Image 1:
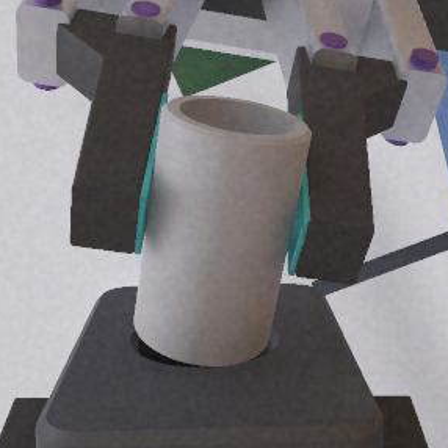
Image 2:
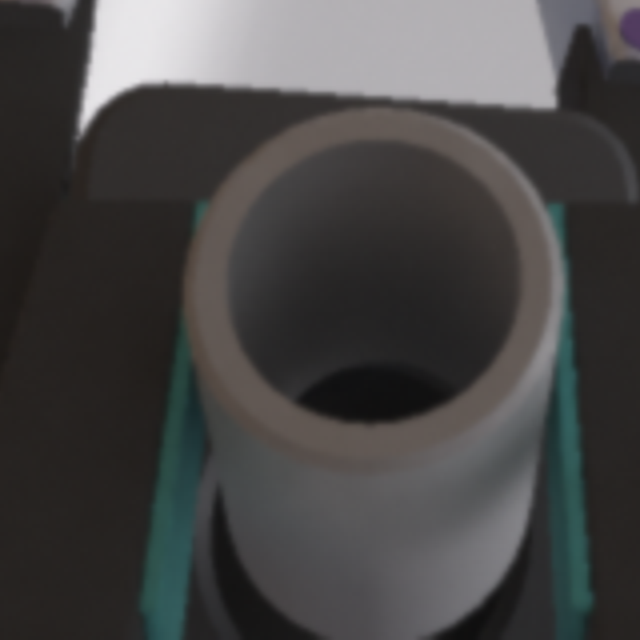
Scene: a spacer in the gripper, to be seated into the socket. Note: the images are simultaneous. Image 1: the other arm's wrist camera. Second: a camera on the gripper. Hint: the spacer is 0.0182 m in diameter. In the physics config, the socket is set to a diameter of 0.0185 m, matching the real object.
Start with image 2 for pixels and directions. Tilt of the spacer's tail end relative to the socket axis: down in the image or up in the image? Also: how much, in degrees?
Up, 11°
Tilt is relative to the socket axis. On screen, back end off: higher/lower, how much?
Higher, 11°
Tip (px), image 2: (379, 478)
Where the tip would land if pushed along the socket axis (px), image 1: (202, 343)
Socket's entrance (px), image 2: (365, 525)
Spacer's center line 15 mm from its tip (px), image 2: (377, 385)
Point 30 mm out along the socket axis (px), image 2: (457, 459)
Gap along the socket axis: 2 mm
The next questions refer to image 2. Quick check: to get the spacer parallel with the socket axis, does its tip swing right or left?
Left
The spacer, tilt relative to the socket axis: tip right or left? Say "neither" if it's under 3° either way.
Right
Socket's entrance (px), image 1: (205, 336)
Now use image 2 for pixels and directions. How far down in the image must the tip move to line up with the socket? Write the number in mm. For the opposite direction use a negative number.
2
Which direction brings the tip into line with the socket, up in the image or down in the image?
Down
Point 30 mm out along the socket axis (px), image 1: (202, 117)
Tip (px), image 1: (201, 325)
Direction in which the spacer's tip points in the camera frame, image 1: [-0.17, 0.92, 0.36]
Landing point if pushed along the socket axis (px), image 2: (373, 483)
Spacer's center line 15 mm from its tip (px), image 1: (219, 224)
